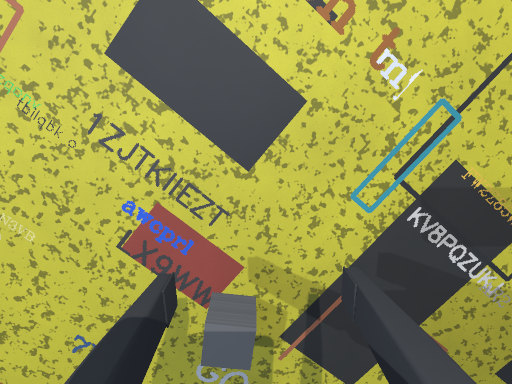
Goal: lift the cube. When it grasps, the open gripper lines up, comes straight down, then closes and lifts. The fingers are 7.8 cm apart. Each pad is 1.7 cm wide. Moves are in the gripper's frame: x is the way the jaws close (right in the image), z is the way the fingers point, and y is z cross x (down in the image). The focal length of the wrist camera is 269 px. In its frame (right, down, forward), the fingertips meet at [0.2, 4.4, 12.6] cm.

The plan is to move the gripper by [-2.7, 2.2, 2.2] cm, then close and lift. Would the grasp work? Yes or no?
No
